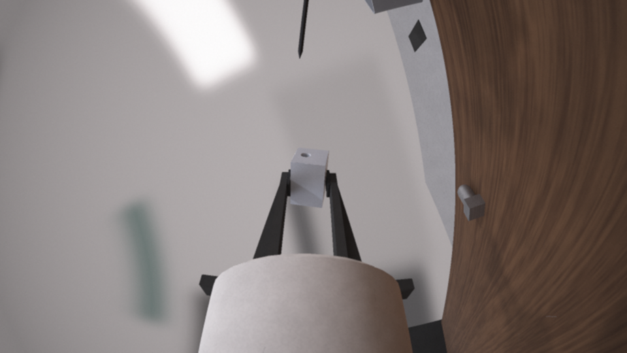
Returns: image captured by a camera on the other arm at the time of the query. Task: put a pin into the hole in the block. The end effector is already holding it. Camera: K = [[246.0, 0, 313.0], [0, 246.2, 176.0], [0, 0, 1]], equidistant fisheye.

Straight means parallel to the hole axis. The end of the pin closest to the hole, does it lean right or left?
It leans left.

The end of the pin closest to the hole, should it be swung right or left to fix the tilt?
It should be swung right.

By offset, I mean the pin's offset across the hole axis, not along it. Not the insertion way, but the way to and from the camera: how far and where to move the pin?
5.6 mm closer to the camera

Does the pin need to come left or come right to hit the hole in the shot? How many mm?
Right, 5.7 mm

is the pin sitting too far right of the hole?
no

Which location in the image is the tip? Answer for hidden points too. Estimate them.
(299, 58)

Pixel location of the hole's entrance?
(305, 154)

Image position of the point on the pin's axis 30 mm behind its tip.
(305, 8)

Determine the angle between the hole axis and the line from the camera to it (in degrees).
65°

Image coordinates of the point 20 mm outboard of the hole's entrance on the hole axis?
(307, 123)

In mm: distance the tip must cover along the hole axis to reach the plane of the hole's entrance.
57.7 mm

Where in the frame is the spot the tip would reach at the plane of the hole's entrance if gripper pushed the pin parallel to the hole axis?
(296, 151)

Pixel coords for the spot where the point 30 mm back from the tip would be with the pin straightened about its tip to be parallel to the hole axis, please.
(301, 7)

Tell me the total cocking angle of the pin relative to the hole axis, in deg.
4°
